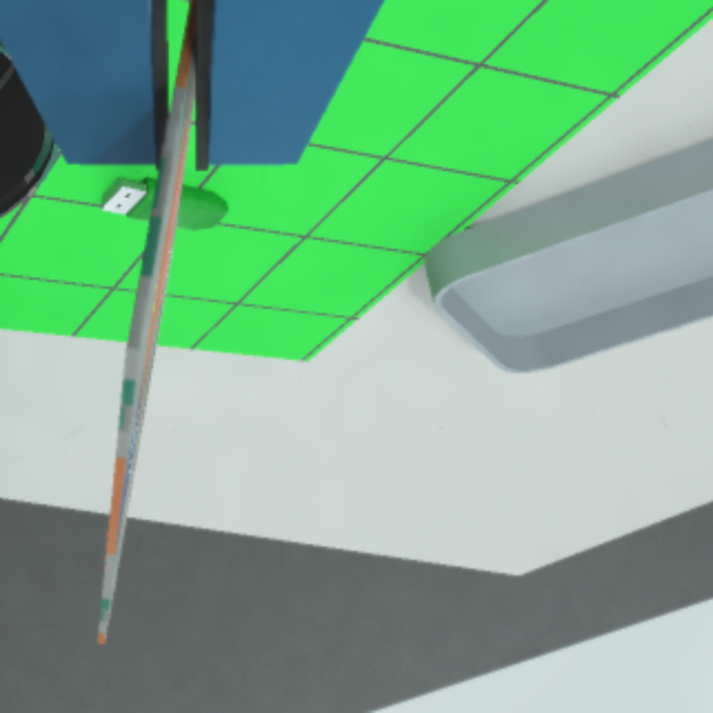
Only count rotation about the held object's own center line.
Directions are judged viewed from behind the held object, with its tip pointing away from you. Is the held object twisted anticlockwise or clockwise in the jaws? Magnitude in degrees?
clockwise, 8 degrees

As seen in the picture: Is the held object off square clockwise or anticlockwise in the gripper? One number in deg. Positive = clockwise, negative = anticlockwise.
8

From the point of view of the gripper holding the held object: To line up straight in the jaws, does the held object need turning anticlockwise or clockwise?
anticlockwise

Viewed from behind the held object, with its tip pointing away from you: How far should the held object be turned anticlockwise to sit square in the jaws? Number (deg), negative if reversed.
8
